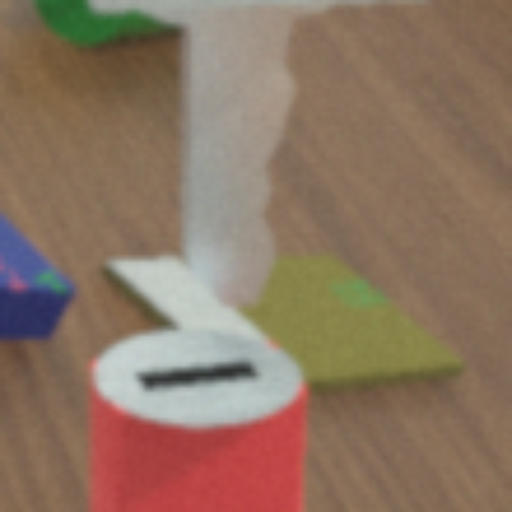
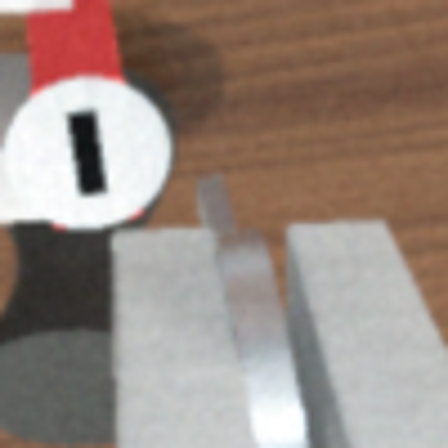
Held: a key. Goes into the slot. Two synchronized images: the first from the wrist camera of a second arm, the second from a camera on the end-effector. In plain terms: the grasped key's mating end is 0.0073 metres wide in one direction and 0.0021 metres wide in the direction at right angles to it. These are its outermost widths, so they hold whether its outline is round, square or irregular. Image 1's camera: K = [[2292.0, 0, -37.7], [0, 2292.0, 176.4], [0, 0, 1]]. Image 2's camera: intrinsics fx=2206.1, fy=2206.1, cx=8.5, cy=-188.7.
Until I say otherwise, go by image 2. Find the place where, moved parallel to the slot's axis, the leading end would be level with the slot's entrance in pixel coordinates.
[209, 196]

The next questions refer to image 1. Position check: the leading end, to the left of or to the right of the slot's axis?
Right

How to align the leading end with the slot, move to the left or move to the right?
Left

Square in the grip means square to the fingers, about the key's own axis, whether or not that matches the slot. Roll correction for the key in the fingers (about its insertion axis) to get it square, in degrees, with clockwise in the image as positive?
6°

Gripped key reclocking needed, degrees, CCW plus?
-6°

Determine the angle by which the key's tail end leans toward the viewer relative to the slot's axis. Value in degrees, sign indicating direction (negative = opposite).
0

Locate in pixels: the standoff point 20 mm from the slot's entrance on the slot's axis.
[203, 84]

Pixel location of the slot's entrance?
[197, 376]

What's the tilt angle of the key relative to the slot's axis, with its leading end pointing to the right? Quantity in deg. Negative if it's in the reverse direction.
1

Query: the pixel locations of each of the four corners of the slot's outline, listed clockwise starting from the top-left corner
[133, 373], [249, 360], [261, 378], [144, 391]

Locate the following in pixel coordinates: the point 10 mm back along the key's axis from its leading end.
[238, 164]

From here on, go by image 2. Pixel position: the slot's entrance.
[87, 153]

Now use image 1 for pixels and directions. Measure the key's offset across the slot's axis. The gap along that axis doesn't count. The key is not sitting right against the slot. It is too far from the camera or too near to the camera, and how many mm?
Too far from the camera, by 10.5 mm.

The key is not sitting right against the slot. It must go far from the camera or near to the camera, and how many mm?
Near to the camera, by 10.5 mm.

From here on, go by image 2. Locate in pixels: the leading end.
[210, 199]

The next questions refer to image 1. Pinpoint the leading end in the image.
[236, 299]

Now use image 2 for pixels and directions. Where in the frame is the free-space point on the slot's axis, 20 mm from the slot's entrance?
[103, 280]

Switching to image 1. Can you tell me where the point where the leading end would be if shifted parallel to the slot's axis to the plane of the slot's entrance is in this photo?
[236, 306]

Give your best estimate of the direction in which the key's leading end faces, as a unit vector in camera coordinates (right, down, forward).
[0.03, 0.92, 0.38]

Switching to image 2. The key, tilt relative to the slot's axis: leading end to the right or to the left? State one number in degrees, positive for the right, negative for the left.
0
